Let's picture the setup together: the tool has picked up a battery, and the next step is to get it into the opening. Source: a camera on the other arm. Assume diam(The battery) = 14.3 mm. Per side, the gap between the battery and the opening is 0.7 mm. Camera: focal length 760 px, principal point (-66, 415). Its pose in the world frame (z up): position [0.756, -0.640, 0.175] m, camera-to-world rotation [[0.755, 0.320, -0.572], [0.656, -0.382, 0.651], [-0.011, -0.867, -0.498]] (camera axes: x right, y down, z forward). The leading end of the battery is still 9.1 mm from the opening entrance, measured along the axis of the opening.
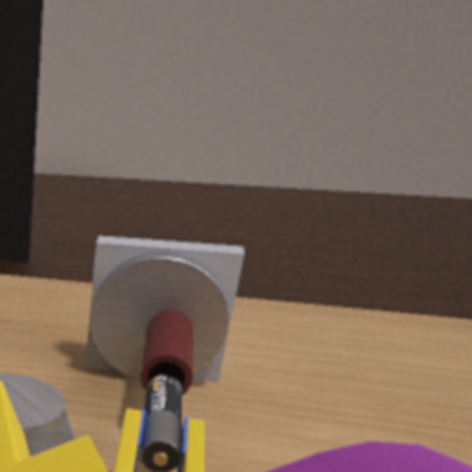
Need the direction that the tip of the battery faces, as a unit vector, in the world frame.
[-0.42, 0.91, 0.02]
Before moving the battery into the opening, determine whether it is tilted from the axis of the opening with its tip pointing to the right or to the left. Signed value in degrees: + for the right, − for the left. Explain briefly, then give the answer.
Tip at (163, 391)
50 mm back along its center line: (160, 458)
If it were straight, that would be at (158, 455)
The difference has a component of 1.9 px to the right
At about 2.96 px/mm, that's 1.9 / 2.96 = 0.6 mm
Its back end leans asin(0.6 / 50) = 1° that way, so its tip points to the left
Final answer: -1
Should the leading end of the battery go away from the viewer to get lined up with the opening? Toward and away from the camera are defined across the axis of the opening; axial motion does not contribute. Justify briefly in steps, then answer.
Tip at (163, 391), opening at (166, 378)
Gap along the axis ≈ 9.1 mm
Pushed straight in, it lands at (164, 381)
Its miss has a component of 3.5 px away from the viewer
Scale that way ≈ 2.16 px/mm
Offset = 3.5 / 2.16 = 1.6 mm
Final answer: no
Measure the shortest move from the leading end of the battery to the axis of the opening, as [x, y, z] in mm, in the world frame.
[0.3, 0.2, 1.6]
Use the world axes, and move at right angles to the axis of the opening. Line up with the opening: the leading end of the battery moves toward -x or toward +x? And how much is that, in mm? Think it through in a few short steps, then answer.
Move to the right ≈ 0.5 mm, along [0.91, 0.41, 0.07]
Move away from the viewer ≈ -1.6 mm, along [0.06, 0.03, -1.00]
x: 0.5 × 0.91 + -1.6 × 0.06 = 0.4 mm
Final answer: +x, 0.4 mm
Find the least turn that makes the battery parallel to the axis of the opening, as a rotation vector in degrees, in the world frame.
[-1, 0, -1]
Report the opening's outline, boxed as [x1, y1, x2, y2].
[146, 361, 186, 394]
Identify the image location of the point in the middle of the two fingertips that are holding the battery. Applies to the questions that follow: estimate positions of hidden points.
(162, 429)
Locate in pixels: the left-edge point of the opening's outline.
(146, 377)
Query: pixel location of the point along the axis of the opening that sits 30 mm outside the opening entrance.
(163, 412)
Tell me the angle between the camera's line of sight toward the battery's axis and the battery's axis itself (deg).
28 degrees
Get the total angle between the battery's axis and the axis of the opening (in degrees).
1 degree
